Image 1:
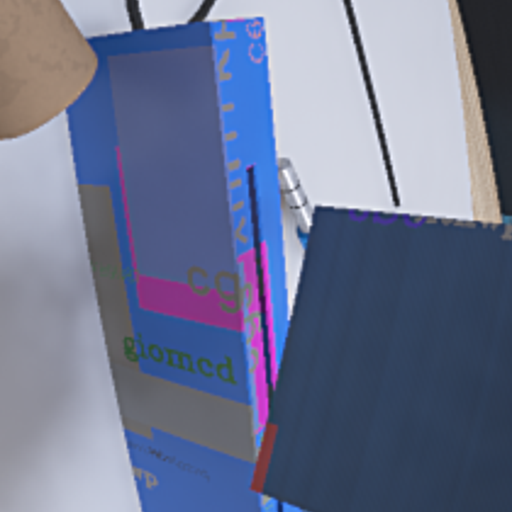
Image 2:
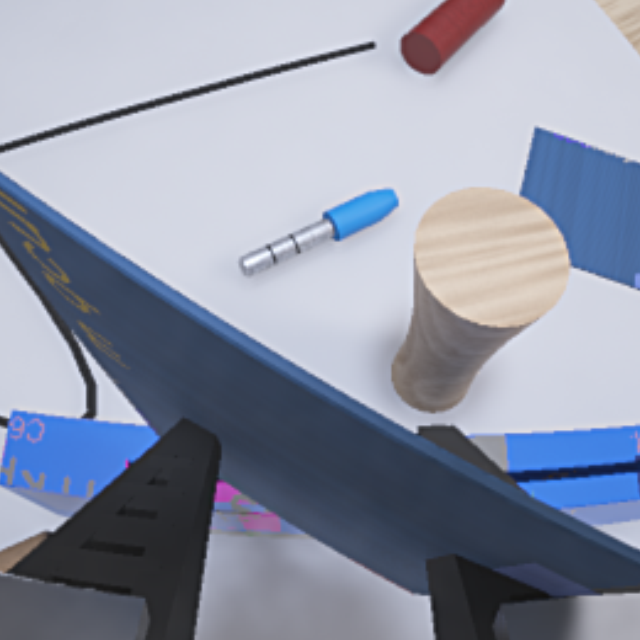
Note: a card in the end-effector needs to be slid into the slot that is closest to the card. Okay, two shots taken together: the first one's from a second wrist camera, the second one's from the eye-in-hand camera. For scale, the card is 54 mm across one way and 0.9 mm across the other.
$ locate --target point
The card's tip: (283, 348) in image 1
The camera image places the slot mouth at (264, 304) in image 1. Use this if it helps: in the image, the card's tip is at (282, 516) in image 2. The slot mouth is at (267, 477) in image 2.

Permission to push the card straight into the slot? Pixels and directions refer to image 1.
Not yet. Roll the card 31° counterclockwise, as seen from its back end. Shift the card 7.4 mm up in the image and 5.9 mm farther from the camera. Then guide it straight in.
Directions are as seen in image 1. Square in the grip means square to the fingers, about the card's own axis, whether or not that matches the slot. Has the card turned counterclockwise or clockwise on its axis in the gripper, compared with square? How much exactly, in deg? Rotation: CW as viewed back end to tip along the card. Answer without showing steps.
Clockwise, 31°
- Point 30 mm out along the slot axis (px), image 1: (407, 330)
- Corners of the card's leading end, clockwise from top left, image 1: (312, 212), (314, 213), (253, 482), (250, 482)
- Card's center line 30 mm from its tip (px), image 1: (440, 384)
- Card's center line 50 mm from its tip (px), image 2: (272, 467)
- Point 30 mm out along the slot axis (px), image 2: (260, 439)
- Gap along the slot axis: 9.7 mm
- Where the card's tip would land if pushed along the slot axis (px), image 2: (282, 522)
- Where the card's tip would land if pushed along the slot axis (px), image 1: (240, 338)
